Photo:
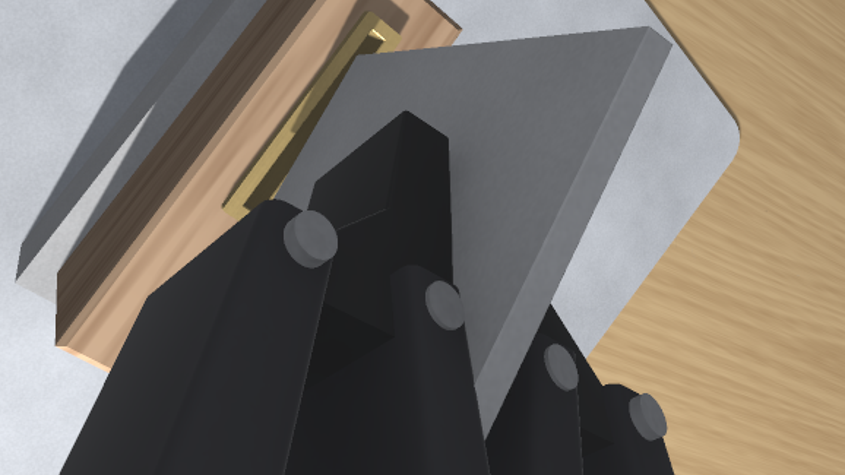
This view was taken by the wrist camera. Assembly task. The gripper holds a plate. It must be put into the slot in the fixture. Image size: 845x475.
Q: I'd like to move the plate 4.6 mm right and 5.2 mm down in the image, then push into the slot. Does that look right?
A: Not yet. That move goes the wrong way. Swing the plate's tail end 7.1° down in the image, pivoting on its tip. Turn it 4.5° clockwise, as seen from its tail end. Shift the plate 4.6 mm right and 5.2 mm up in the image. Then push it straight in.
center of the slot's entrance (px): [316, 120]
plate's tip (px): [307, 155]
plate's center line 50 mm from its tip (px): [400, 187]
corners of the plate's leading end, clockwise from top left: [356, 55], [370, 64], [255, 262], [240, 254]
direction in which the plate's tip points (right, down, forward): [-0.39, 0.03, 0.92]
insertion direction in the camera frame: [-0.42, -0.10, 0.90]

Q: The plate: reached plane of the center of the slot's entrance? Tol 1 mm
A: no
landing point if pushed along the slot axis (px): [295, 146]
